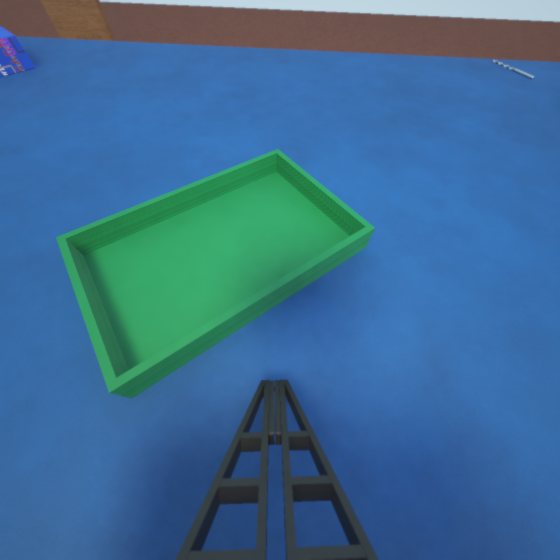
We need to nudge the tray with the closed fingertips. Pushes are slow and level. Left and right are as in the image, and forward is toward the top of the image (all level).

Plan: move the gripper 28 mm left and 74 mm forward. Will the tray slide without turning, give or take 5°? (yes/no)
yes

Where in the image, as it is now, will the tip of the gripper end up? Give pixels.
(228, 253)

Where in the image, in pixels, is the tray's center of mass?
(224, 247)

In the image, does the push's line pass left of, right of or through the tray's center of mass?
Through it

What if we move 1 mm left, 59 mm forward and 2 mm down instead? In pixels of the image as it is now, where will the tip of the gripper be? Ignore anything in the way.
(273, 276)
